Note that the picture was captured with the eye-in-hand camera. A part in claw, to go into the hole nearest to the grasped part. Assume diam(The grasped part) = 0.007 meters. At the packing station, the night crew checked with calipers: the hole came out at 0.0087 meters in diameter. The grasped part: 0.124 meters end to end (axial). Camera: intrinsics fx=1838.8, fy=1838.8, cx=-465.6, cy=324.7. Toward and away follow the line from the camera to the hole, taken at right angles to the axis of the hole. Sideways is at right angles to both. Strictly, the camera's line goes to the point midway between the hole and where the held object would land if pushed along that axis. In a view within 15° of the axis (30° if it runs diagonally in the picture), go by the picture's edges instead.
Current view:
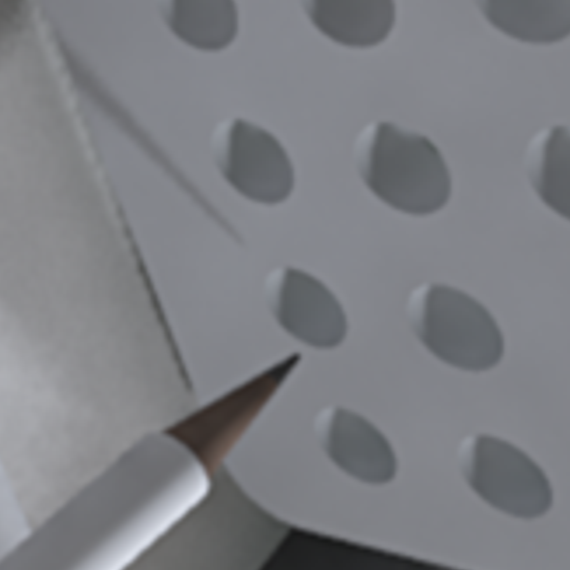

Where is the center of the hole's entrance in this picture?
(305, 308)
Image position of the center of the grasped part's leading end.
(297, 356)
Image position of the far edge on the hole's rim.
(283, 327)
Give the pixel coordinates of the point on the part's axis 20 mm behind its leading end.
(148, 486)
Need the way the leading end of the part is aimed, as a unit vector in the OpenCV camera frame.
[0.77, -0.56, 0.31]
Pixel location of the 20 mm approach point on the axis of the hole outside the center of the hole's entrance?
(156, 430)
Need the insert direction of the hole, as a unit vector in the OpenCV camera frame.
[0.78, -0.54, 0.32]
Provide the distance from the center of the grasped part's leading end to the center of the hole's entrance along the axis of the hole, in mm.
4.1 mm
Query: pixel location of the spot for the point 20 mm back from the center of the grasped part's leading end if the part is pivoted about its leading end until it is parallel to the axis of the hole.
(146, 481)
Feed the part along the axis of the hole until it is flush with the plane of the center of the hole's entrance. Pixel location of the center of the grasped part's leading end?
(327, 331)
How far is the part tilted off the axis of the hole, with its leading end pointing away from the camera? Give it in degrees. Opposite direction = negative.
-1
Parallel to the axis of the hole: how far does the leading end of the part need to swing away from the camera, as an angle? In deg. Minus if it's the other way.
1
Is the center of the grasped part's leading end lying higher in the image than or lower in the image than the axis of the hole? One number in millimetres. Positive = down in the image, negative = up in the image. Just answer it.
2.8
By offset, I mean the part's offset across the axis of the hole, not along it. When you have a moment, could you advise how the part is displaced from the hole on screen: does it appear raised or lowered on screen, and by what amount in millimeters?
Lowered, 2.8 mm
